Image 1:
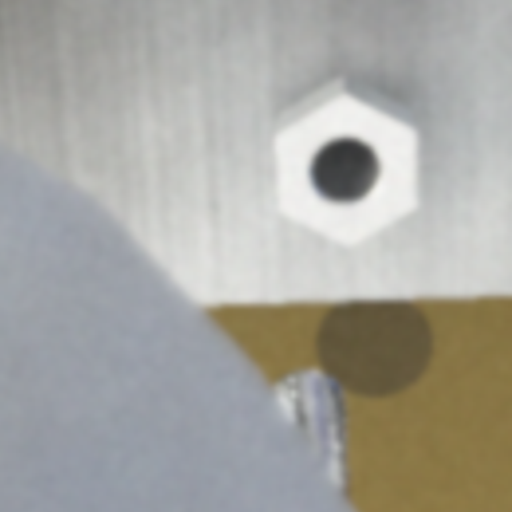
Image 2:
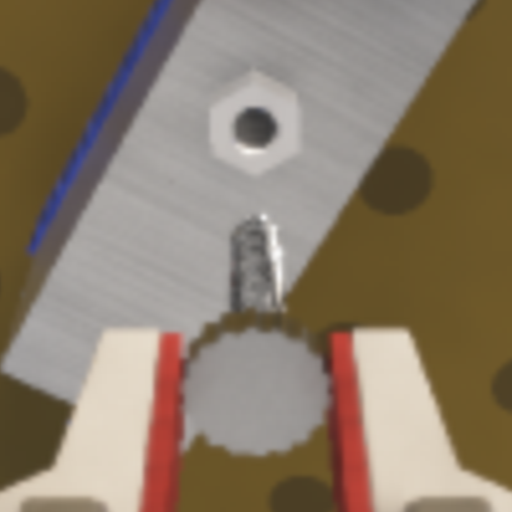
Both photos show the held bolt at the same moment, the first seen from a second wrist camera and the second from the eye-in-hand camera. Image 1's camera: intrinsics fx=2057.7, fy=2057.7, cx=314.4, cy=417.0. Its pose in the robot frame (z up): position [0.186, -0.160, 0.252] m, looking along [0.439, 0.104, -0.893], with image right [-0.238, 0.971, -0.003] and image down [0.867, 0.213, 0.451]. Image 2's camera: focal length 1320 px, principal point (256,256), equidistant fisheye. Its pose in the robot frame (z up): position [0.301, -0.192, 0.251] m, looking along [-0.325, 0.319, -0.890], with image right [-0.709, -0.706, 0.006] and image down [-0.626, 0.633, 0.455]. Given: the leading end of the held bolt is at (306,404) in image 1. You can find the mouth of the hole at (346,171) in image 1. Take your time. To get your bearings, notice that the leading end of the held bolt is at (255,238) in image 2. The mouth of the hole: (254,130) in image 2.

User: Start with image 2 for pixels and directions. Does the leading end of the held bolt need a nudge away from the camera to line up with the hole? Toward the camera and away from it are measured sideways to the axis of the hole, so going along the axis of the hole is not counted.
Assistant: yes
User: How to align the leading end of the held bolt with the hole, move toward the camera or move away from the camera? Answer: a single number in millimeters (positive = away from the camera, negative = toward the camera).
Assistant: +4.1
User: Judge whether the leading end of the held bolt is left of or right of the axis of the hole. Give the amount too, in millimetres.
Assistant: 0.0 mm
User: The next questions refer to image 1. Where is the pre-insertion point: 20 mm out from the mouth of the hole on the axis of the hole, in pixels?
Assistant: (349,252)
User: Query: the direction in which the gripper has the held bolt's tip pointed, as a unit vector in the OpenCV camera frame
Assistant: [0.00, -0.46, 0.89]
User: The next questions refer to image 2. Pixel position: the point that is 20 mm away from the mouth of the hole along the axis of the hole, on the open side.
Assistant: (255,185)
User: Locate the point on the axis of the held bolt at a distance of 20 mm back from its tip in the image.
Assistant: (255,324)
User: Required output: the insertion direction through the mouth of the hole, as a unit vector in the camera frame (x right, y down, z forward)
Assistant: [-0.01, -0.46, 0.89]
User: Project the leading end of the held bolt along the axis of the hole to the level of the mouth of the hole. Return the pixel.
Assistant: (254,104)
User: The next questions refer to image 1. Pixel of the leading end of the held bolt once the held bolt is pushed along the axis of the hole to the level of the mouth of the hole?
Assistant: (309,193)
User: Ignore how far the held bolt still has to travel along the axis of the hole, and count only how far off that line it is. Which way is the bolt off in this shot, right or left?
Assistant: It's off to the left.
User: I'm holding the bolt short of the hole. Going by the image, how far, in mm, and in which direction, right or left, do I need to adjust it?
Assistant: 3.5 mm, right
